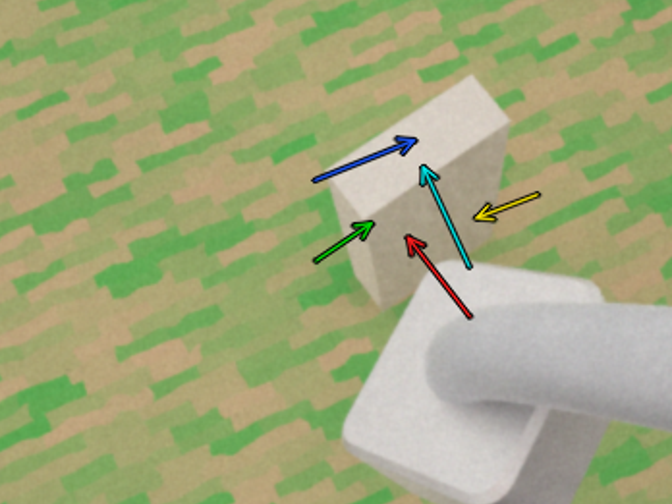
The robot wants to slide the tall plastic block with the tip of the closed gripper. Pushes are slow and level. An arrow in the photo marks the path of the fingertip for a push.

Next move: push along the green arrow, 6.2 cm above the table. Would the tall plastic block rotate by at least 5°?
No
